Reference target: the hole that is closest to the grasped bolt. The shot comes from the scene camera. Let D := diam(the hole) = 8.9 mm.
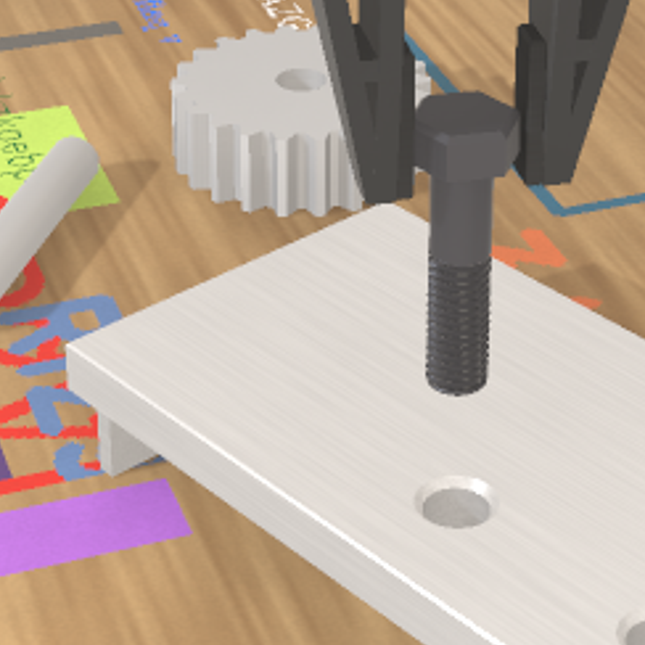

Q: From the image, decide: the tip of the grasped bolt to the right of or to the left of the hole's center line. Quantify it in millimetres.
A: 0 mm
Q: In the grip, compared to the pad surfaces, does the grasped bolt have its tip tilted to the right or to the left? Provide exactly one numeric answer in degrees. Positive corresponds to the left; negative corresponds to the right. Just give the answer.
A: 0
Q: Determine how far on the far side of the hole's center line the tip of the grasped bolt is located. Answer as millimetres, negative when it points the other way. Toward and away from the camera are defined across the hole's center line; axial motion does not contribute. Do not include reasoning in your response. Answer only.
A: 2
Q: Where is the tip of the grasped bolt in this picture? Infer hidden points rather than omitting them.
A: (456, 379)
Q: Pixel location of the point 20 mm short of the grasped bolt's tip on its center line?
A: (460, 243)
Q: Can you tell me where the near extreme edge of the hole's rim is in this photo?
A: (456, 522)
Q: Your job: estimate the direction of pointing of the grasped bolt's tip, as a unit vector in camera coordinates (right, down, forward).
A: [-0.01, 0.90, 0.43]
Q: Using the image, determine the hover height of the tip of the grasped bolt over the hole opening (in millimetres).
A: 18
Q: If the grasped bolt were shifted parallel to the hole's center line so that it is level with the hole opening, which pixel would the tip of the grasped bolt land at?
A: (453, 493)
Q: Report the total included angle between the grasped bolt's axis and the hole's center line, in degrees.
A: 0
